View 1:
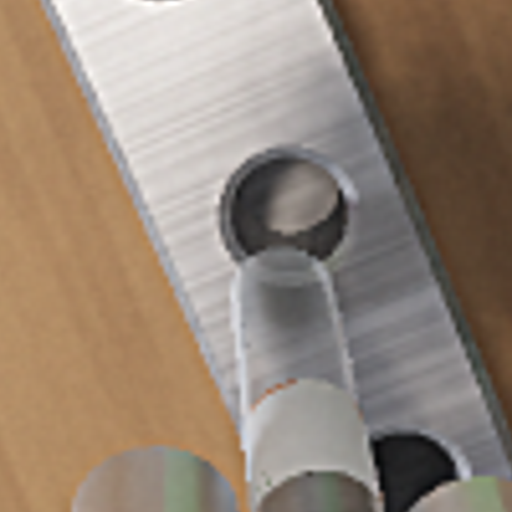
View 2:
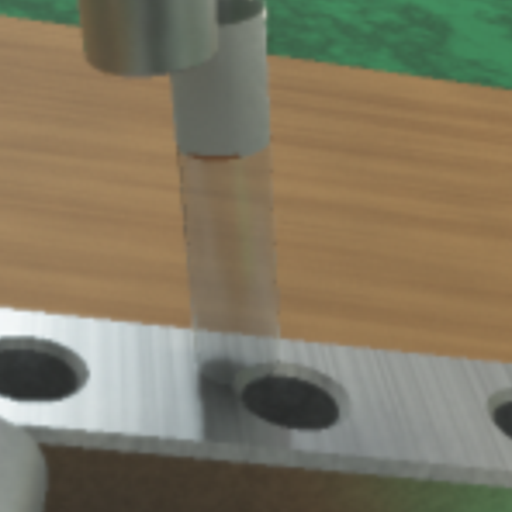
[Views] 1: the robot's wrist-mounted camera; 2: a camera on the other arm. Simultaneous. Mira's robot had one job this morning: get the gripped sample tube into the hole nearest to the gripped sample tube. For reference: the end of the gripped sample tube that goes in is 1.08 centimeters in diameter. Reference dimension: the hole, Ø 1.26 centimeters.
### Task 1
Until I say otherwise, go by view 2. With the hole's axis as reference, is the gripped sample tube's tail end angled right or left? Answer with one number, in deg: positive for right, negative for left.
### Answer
-14
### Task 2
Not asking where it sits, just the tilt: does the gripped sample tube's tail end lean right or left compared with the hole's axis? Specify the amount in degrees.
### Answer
left, 14°
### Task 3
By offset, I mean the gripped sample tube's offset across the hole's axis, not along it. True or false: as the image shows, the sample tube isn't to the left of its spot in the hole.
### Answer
False
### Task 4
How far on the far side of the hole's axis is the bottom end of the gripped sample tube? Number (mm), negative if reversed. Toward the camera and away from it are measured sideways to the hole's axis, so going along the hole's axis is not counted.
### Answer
2.1
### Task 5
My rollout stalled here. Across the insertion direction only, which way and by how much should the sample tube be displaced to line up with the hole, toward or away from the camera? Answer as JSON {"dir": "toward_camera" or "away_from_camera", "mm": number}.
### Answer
{"dir": "toward_camera", "mm": 2.1}
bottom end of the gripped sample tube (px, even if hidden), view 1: (281, 290)
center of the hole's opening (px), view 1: (289, 216)
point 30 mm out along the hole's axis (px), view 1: (288, 271)
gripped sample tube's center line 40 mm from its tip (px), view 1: (313, 493)
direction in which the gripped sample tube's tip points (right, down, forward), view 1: [0.01, -0.50, 0.87]
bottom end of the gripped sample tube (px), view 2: (238, 364)
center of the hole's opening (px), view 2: (292, 394)
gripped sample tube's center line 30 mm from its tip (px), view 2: (223, 142)
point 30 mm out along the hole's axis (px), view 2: (346, 176)
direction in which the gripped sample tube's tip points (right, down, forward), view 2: [0.09, 0.83, 0.55]
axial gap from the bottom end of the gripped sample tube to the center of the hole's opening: 1.3 mm
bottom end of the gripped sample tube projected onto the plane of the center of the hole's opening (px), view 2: (236, 372)
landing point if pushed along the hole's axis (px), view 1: (281, 287)
